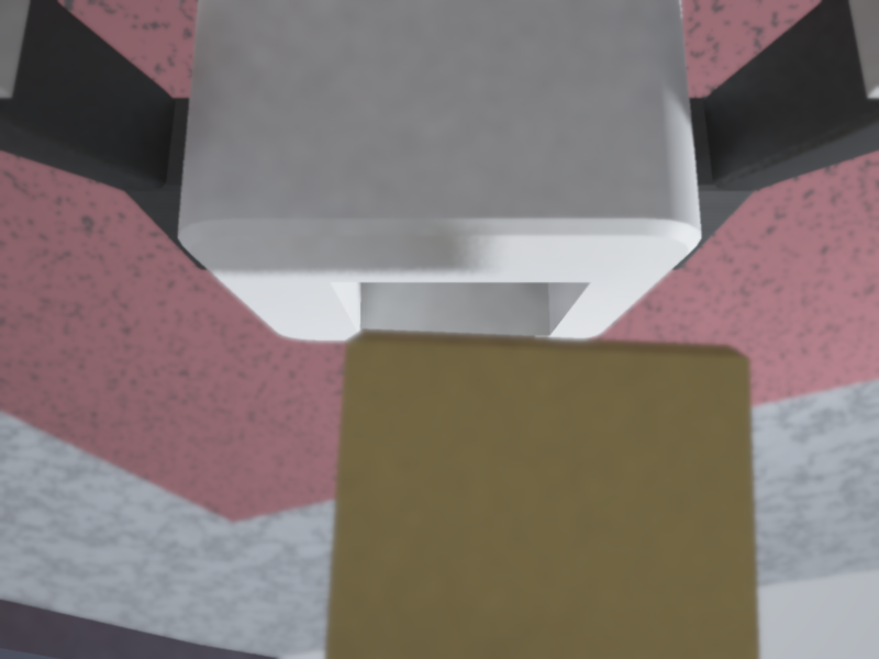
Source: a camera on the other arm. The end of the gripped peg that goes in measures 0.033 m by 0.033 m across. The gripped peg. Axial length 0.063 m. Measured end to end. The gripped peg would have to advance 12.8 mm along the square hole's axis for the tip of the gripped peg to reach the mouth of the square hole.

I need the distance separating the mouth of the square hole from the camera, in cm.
10.6 cm
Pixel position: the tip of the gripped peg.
(523, 360)
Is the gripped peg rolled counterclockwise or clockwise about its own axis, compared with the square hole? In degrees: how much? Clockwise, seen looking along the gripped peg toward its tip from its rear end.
0.0°
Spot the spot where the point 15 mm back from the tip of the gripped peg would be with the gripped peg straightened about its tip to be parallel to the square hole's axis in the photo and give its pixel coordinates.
(527, 506)
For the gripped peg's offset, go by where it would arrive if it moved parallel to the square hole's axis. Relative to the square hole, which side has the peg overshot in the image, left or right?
Right
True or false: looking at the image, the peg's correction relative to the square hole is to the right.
False
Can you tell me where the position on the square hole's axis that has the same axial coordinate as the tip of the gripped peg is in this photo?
(457, 395)
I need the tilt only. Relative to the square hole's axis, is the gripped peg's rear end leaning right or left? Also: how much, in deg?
2.6° left
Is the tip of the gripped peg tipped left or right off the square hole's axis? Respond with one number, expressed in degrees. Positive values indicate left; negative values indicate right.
-2.6
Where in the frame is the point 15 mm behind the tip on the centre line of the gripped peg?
(520, 506)
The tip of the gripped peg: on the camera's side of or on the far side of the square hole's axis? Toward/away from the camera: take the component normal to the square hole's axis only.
Camera's side
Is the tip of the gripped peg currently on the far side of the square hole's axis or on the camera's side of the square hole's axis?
Camera's side
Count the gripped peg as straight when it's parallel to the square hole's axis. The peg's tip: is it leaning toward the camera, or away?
toward
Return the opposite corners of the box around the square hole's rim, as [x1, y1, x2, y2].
[330, 282, 590, 335]
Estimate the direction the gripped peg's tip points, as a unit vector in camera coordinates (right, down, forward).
[0.04, -0.98, 0.17]
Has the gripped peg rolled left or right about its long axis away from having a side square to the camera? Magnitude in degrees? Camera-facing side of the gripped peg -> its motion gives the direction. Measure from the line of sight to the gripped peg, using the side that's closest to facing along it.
6.7° right
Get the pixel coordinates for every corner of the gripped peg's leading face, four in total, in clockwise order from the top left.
(362, 328), (728, 344), (629, 380), (389, 370)
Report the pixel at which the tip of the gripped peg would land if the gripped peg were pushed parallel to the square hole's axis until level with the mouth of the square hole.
(520, 245)
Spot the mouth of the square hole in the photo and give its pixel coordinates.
(457, 313)
